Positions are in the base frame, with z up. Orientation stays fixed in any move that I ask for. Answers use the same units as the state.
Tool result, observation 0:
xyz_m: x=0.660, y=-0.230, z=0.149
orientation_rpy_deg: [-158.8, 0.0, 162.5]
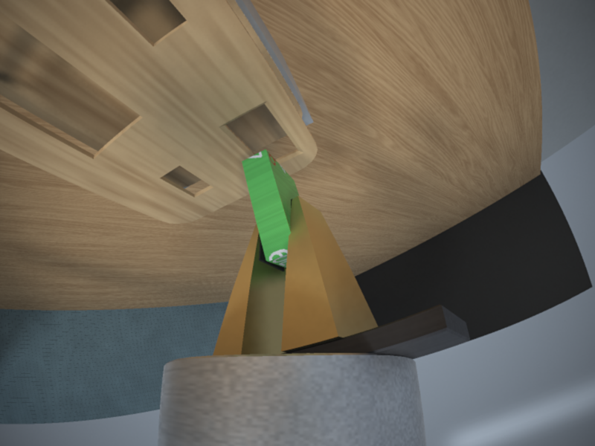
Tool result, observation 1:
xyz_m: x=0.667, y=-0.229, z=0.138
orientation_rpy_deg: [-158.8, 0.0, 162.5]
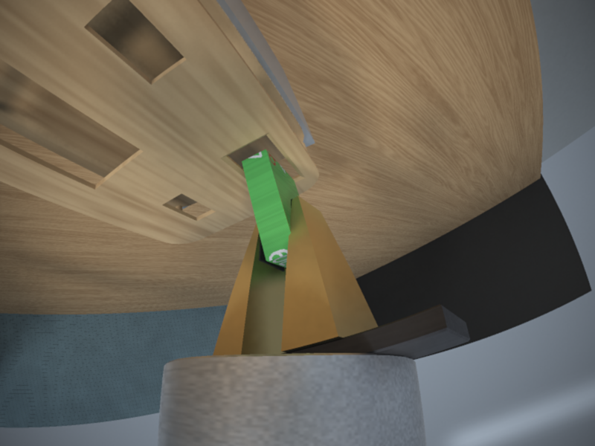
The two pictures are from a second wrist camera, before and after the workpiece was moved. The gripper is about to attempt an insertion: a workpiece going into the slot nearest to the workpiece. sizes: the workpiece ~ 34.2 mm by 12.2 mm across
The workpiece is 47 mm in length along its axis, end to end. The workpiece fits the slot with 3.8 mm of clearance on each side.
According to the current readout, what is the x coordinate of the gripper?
0.667 m

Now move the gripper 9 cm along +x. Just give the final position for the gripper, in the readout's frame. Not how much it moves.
x=0.757, y=-0.229, z=0.138

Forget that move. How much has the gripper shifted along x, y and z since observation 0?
x=0.007, y=0.001, z=-0.011
